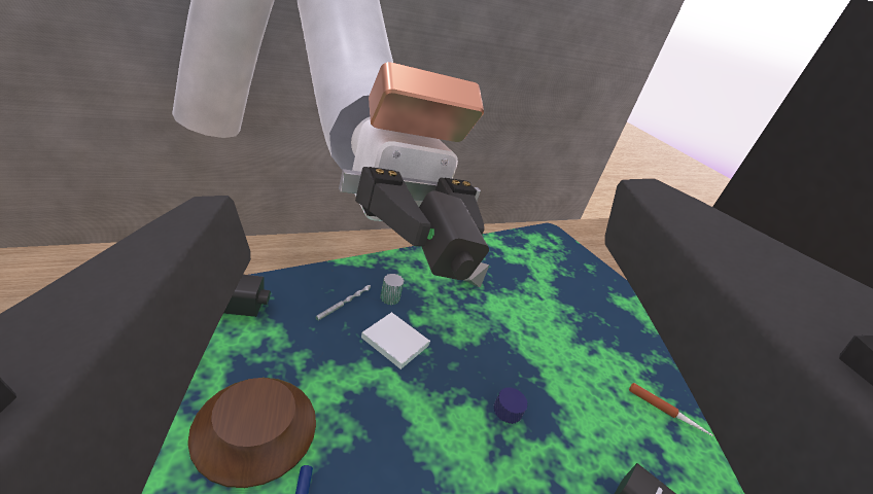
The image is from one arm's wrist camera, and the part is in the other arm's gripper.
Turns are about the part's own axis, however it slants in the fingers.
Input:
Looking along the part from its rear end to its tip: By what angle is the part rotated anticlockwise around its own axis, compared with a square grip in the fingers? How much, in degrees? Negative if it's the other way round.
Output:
10
